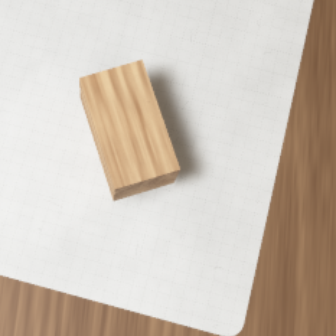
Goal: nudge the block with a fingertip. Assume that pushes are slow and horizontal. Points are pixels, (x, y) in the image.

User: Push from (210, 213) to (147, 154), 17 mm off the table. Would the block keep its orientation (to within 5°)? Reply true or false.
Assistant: true
